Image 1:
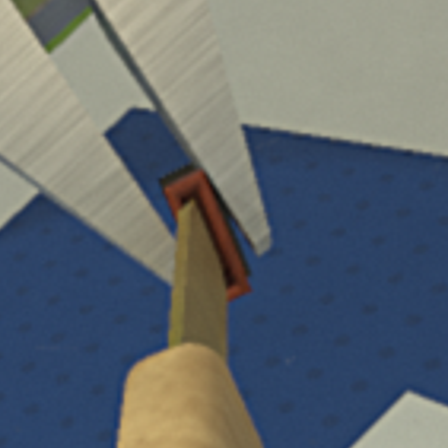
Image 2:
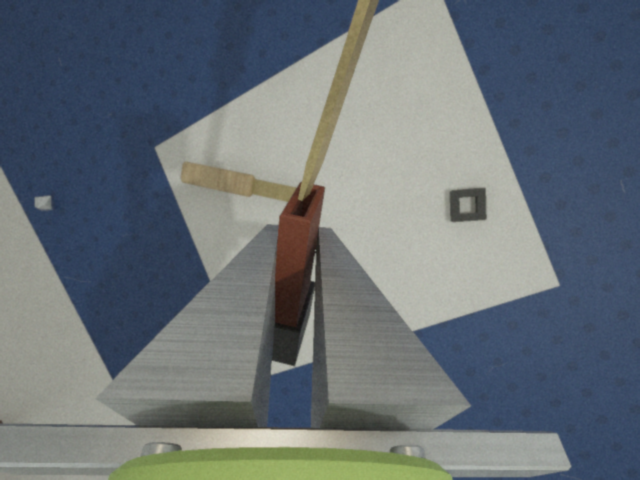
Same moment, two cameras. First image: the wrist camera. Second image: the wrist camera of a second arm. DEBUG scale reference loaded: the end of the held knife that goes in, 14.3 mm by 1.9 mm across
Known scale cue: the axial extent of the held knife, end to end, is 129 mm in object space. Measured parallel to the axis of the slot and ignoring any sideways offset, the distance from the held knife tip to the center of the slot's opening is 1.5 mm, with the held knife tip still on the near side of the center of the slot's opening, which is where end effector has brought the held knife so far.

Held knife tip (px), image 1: (204, 232)
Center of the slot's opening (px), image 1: (209, 242)
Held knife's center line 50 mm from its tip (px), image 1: (198, 391)
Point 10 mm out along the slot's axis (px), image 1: (210, 247)
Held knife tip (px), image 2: (304, 196)
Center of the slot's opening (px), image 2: (304, 198)
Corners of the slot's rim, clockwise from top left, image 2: (305, 184), (317, 187), (304, 215), (289, 212)
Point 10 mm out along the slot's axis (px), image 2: (309, 158)
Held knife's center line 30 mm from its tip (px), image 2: (350, 56)
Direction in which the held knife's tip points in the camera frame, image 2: [-0.33, 0.88, 0.35]
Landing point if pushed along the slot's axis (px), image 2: (303, 202)
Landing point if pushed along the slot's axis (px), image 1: (204, 231)

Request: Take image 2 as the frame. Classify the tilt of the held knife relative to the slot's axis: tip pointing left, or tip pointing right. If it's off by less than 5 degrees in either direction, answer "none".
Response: Left

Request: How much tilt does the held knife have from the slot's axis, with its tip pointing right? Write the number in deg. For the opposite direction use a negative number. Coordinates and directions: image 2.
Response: -12

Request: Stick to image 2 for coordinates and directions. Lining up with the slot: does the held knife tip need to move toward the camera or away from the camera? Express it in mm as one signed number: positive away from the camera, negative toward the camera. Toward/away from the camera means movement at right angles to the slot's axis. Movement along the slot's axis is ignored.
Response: 1.8

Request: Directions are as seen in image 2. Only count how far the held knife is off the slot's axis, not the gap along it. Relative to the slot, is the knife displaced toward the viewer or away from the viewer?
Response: Toward the viewer

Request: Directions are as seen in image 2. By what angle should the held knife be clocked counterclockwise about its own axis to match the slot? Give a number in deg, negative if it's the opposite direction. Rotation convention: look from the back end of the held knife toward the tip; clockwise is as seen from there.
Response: 1

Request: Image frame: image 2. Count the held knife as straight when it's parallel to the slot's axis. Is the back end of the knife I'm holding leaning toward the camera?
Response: No.

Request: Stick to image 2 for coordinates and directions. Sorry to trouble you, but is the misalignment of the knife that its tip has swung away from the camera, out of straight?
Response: No

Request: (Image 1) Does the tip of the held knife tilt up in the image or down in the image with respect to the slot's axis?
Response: Up

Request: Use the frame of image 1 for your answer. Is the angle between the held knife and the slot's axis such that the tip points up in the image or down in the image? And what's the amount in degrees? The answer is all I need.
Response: Up, 18 degrees

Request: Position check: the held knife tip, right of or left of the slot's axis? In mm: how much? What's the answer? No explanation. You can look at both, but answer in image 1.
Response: Left, 0.8 mm

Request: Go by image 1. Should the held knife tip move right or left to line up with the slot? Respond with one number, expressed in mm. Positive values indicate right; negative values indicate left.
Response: 0.8
